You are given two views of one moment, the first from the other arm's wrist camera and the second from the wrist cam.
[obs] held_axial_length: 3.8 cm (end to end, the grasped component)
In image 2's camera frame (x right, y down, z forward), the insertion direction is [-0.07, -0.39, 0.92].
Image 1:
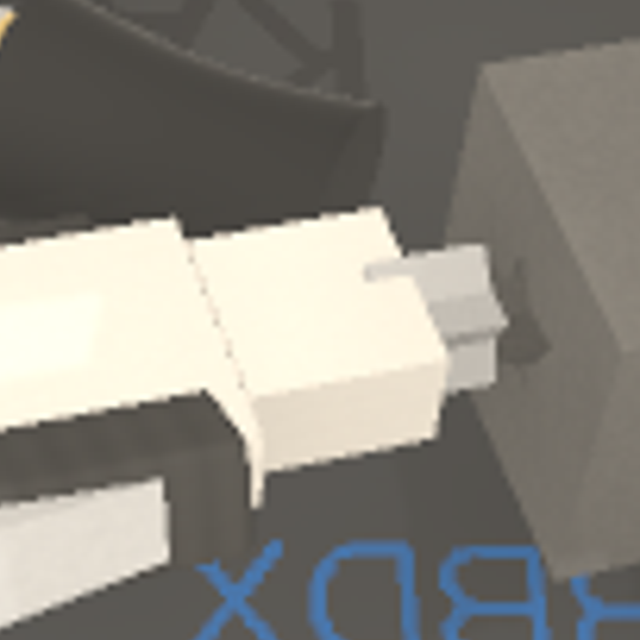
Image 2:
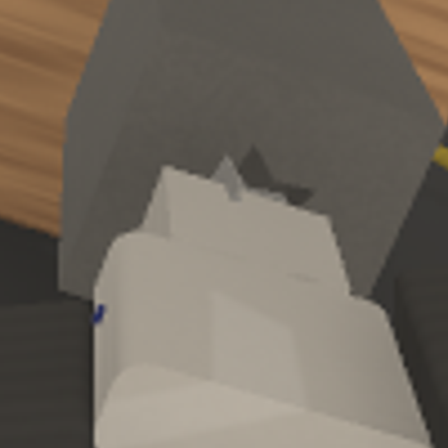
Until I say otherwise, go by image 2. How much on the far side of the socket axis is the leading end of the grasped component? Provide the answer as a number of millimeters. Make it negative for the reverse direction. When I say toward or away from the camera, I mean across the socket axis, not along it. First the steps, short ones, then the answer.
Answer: Image 2: tip at x=224, y=210, socket at x=249, y=208
Image 1: tip at x=482, y=308, socket at x=517, y=327
Let g be the gap along the axis, d the offset away from image 2's camera, and s the offset to the right in image 2
s ≈ -2.1 mm
In image 2 it looks -0.3 mm out along the axis: 0.39 g + 0.92 d + 0.02 s = -0.3
In image 1 it looks 2.1 mm out along the axis: 0.94 g + 0.13 d - 0.32 s = 2.1
Solving: g = 1.7 mm, d = -1.0 mm
Final answer: -1.0
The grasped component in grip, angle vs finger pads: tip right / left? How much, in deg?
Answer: 0°
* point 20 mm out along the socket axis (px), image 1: x=227, y=382
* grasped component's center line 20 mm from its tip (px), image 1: x=191, y=363
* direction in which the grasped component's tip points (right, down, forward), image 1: [0.93, -0.19, 0.30]
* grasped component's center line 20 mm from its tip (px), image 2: x=243, y=320
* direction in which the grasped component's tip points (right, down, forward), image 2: [-0.07, -0.39, 0.92]
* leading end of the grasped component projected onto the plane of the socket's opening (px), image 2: x=223, y=202
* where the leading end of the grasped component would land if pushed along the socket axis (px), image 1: x=505, y=303
